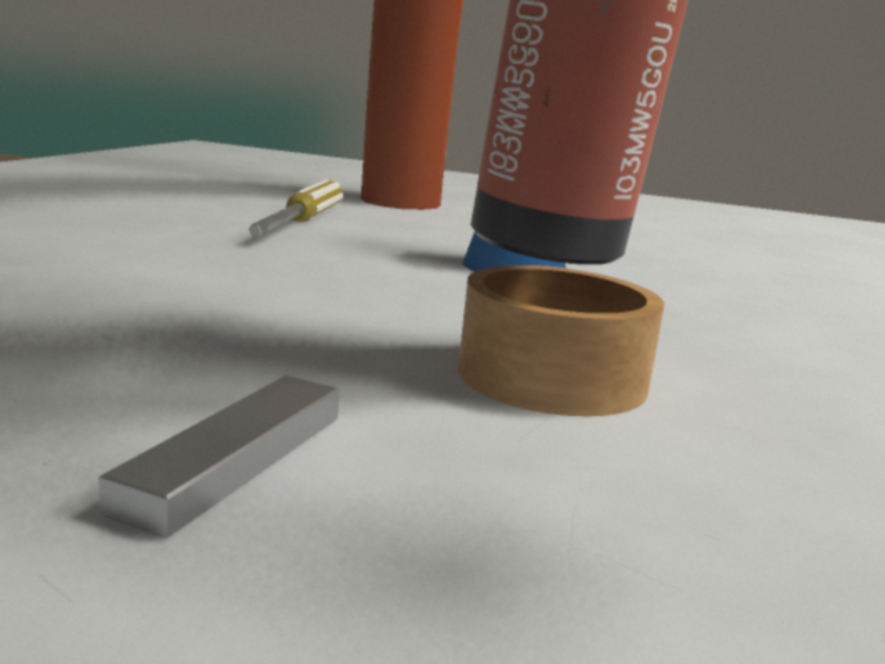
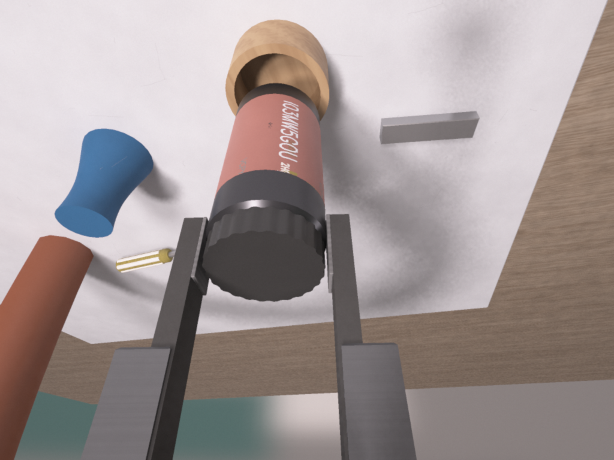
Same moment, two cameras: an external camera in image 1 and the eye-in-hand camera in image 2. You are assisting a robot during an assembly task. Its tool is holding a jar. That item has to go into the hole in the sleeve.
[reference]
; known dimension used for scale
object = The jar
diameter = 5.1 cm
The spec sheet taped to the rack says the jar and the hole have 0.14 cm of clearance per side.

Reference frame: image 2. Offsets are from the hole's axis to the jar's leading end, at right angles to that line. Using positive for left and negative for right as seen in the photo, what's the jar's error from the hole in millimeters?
-2.1 mm
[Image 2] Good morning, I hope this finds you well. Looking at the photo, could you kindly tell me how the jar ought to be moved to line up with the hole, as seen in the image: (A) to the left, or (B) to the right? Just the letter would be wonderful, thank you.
A
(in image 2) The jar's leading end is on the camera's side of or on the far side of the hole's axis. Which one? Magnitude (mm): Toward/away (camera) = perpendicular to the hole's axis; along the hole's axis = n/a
Far side, 8.0 mm
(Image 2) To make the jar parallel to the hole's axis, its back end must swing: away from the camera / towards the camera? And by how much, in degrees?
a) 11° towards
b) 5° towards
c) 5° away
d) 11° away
c
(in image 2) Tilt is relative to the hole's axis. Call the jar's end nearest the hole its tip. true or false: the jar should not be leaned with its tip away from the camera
true
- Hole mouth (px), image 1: [564, 289]
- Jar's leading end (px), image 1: [546, 242]
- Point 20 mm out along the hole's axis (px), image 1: [573, 229]
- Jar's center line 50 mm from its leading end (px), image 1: [579, 84]
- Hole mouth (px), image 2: [277, 97]
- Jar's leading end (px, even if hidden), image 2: [278, 122]
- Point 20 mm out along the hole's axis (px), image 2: [275, 116]
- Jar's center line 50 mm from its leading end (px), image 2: [273, 173]
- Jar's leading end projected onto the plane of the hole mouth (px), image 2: [279, 108]
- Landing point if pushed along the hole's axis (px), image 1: [540, 284]
